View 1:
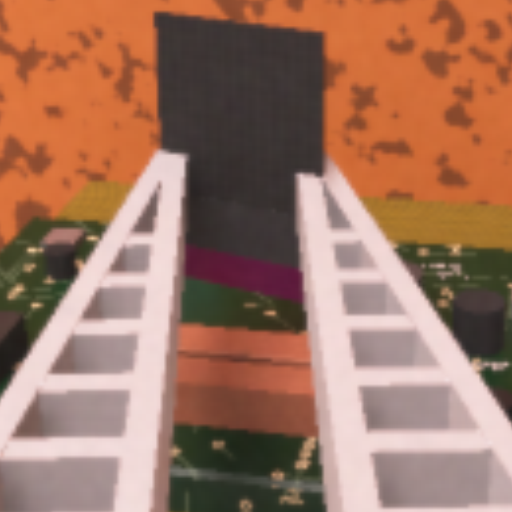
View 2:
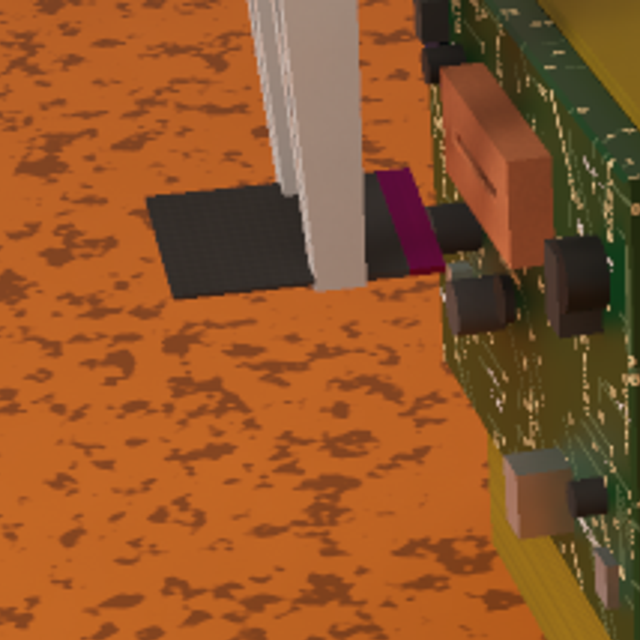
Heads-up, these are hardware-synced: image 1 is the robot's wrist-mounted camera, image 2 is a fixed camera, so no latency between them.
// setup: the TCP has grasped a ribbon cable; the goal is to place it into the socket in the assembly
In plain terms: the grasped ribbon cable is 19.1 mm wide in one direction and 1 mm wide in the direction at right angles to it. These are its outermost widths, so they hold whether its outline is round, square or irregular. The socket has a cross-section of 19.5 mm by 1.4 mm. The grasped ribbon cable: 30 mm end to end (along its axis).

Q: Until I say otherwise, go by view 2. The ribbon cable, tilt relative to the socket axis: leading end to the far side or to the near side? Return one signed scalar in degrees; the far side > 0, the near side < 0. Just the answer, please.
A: -1
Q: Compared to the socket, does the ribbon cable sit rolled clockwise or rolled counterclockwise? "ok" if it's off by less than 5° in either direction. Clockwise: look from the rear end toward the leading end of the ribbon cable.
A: Clockwise
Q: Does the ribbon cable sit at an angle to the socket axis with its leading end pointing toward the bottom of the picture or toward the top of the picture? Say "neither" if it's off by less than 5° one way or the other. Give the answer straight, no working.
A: neither
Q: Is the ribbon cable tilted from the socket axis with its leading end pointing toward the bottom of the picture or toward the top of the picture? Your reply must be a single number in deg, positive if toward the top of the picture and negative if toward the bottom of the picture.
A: -1
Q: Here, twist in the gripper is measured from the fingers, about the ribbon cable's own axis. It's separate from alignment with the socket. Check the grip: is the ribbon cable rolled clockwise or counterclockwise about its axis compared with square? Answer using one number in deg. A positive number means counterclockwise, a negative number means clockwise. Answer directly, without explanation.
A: -27
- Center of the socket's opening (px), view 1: (256, 358)
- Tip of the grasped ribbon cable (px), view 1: (241, 286)
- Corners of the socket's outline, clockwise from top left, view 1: (171, 347), (347, 363), (344, 370), (167, 354)
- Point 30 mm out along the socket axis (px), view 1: (246, 93)
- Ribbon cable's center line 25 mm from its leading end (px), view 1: (238, 69)
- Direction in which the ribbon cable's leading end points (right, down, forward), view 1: [0.01, 0.93, 0.37]
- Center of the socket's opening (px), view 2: (474, 166)
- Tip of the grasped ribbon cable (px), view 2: (427, 219)
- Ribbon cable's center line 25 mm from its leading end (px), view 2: (203, 243)
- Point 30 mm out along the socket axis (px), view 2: (208, 199)
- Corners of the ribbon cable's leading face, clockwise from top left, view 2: (410, 167), (445, 265), (445, 272), (410, 175)
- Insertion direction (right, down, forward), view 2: [0.96, -0.18, 0.22]
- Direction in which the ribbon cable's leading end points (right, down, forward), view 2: [0.97, -0.15, 0.21]
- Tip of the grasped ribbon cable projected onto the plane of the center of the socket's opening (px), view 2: (482, 212)
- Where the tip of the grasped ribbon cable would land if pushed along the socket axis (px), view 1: (244, 337)
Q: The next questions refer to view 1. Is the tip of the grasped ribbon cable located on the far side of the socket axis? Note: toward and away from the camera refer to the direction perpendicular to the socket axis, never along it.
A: Yes
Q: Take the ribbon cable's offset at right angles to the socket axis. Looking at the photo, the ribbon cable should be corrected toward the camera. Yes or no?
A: Yes
